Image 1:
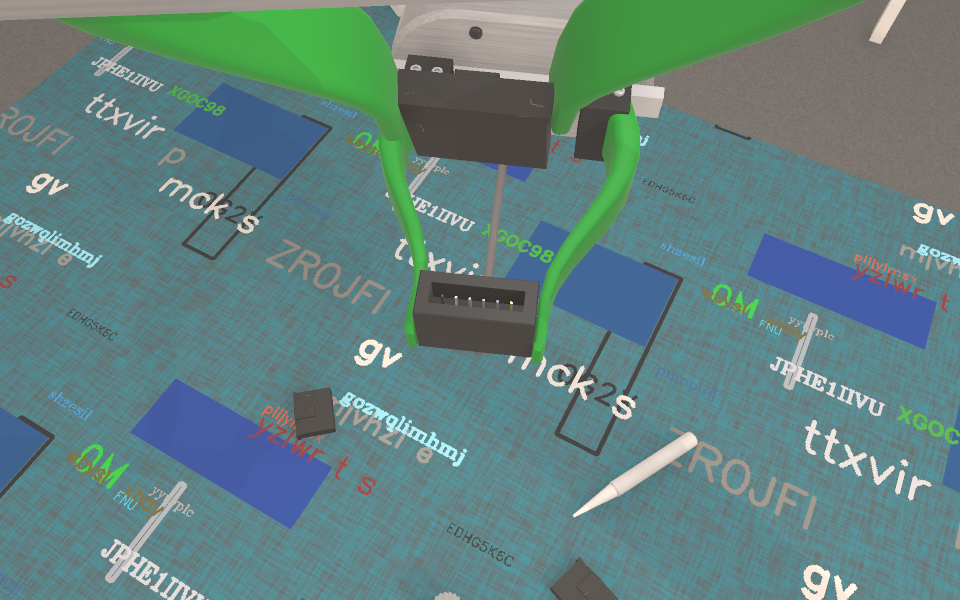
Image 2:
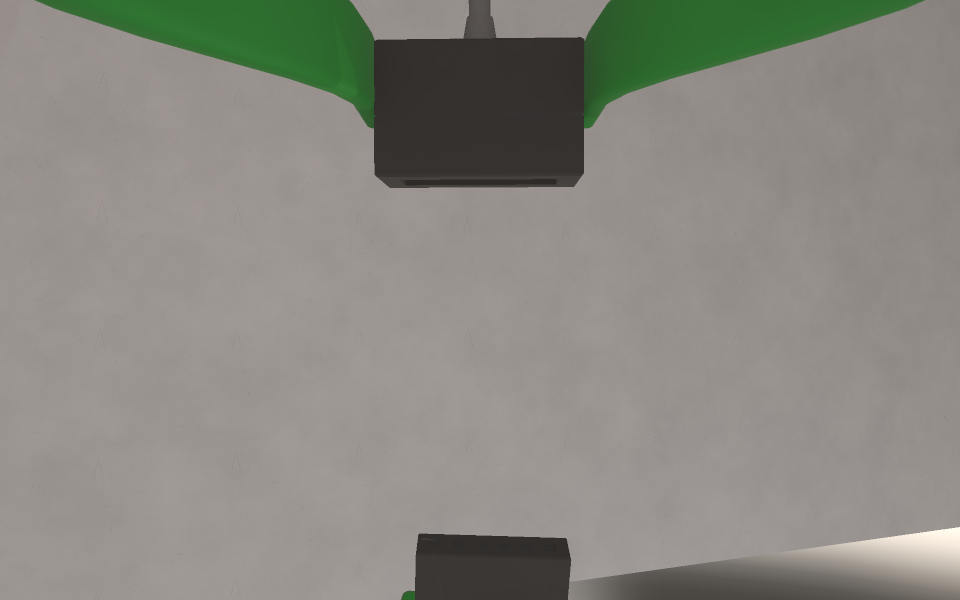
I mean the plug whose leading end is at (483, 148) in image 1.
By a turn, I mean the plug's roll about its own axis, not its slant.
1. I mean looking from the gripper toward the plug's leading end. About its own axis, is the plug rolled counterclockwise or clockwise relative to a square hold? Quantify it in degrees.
11° clockwise
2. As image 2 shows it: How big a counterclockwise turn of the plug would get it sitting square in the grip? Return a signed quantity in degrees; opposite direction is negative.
-11
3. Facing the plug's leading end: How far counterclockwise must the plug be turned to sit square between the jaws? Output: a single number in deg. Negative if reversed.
-11
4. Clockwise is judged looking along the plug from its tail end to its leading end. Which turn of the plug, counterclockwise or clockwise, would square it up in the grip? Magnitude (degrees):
11° counterclockwise
